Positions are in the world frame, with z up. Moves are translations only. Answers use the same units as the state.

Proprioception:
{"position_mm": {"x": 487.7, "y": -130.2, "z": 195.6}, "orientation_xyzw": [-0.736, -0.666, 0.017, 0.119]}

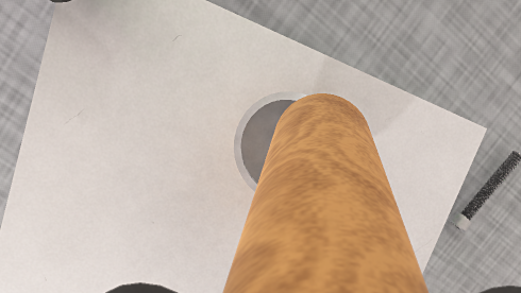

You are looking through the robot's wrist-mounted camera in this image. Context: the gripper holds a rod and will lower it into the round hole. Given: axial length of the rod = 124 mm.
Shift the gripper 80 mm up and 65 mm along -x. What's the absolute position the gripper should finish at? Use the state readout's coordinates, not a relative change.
{"x": 422.7, "y": -130.2, "z": 275.6}

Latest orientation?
[-0.736, -0.666, 0.017, 0.119]
